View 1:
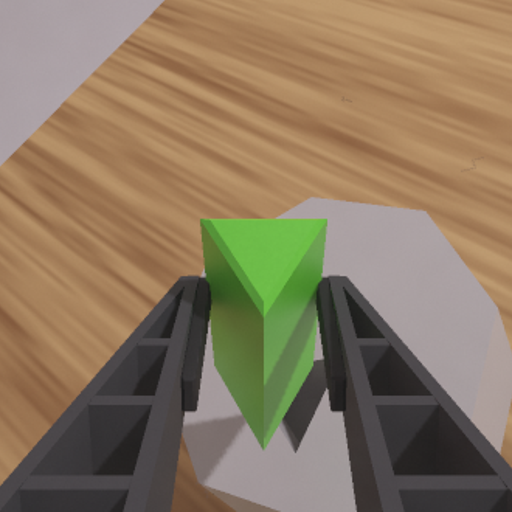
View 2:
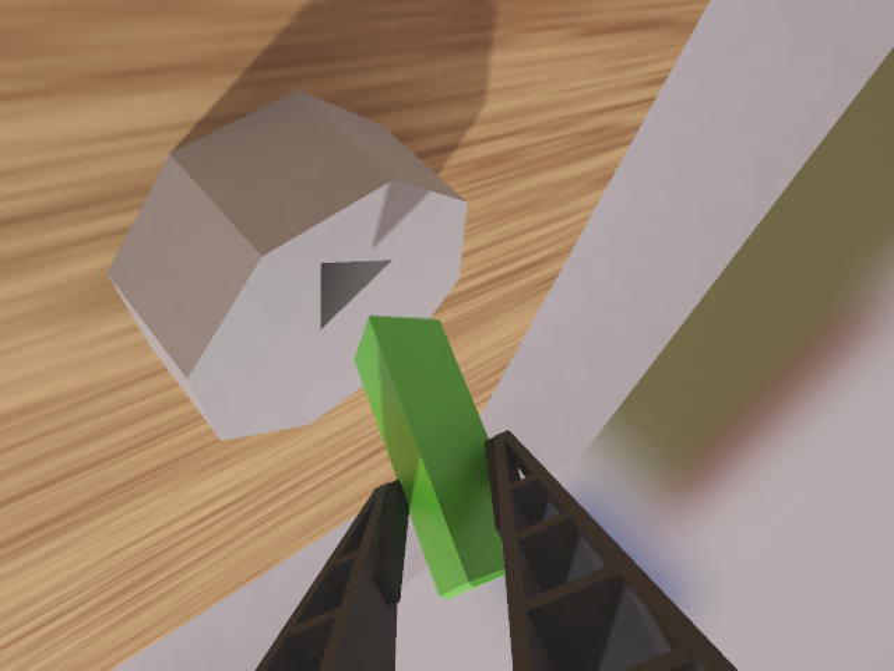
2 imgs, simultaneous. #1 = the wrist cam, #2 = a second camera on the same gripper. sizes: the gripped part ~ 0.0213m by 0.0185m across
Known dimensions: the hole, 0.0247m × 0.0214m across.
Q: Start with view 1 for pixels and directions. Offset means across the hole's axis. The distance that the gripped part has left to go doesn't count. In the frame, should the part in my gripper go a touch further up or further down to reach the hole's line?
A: up
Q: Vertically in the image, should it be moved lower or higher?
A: Higher
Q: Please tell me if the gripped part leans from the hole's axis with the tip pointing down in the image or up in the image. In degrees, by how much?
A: 1.2° down
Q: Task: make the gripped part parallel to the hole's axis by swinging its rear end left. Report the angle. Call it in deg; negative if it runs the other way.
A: 20.7
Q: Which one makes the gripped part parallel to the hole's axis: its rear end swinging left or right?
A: Left
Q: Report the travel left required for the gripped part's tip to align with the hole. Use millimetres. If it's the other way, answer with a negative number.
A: 0
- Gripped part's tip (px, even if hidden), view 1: [263, 395]
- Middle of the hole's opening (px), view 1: [293, 392]
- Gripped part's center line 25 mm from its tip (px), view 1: [263, 337]
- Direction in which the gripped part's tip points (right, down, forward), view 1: [0.00, 0.67, 0.74]
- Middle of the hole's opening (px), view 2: [345, 285]
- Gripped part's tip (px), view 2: [386, 328]
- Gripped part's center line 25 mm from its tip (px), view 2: [427, 435]
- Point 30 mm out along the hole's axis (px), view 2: [427, 372]
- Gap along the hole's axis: 19 mm
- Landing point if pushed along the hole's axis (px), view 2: [332, 271]
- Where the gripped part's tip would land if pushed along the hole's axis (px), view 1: [293, 427]
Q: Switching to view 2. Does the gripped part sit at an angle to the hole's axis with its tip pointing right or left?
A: Right
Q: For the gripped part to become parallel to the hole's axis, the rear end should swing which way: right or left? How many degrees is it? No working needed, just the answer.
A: 20.7° right
